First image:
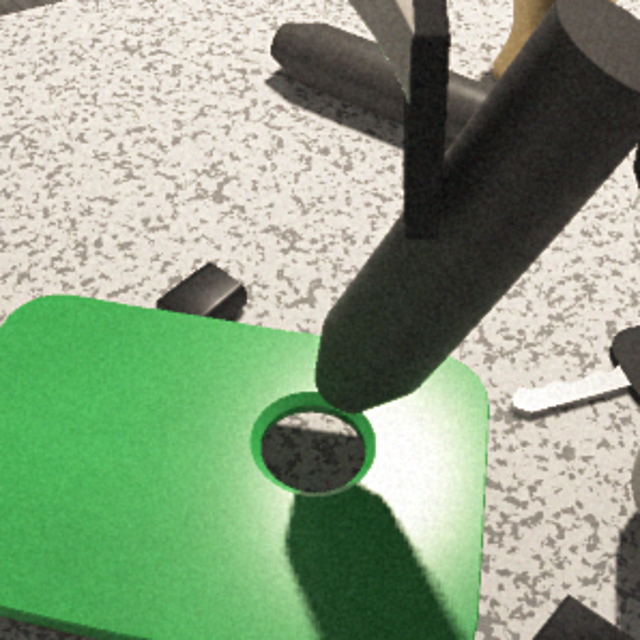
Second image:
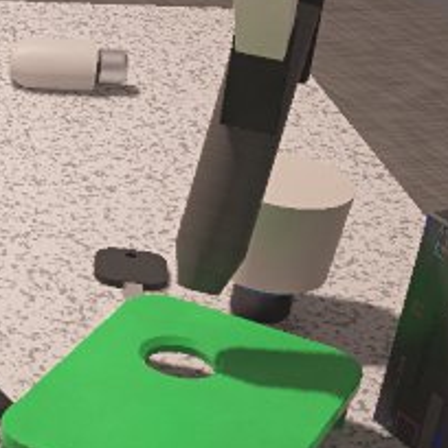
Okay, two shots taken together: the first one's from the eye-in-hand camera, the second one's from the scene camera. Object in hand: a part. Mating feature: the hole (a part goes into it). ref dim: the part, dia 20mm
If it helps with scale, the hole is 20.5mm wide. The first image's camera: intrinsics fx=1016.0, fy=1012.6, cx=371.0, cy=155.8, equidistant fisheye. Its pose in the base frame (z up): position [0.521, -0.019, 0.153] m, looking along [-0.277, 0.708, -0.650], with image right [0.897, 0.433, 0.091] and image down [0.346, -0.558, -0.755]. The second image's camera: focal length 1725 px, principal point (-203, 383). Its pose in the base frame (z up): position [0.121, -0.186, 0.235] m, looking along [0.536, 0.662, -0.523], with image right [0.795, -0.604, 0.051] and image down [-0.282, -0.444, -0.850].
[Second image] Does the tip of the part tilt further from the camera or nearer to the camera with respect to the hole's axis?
nearer
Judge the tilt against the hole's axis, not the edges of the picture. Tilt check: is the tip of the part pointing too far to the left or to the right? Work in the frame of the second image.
left
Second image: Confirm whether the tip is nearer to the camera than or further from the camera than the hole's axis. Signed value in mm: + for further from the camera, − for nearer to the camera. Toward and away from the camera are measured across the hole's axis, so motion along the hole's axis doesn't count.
+4.6
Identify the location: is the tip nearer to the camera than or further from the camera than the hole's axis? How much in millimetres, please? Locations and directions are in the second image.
4.6 mm further
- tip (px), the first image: (345, 384)
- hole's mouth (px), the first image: (313, 442)
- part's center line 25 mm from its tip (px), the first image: (411, 304)
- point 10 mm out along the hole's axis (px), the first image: (316, 413)
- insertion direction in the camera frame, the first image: [-0.09, 0.75, 0.65]
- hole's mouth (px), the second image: (181, 356)
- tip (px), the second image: (198, 289)
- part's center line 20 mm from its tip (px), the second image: (218, 221)
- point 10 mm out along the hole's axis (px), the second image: (187, 326)
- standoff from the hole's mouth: 19.9 mm
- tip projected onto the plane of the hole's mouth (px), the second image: (186, 349)
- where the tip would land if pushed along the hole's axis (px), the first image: (338, 444)
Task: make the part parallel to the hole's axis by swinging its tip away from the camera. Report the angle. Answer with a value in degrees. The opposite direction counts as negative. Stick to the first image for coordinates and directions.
-0.1
